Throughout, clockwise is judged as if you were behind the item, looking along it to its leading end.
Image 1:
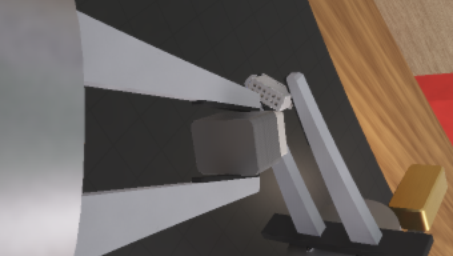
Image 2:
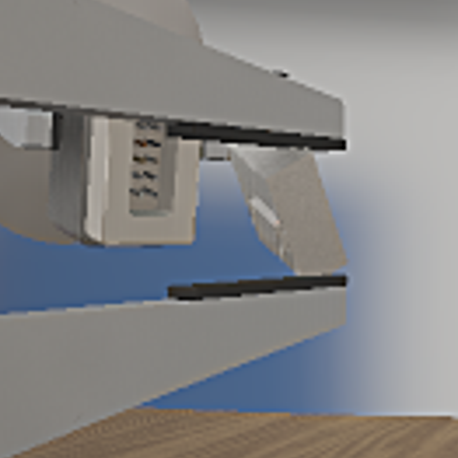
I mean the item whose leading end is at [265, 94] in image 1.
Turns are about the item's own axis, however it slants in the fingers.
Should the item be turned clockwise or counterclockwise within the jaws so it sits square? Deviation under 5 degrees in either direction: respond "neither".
Clockwise
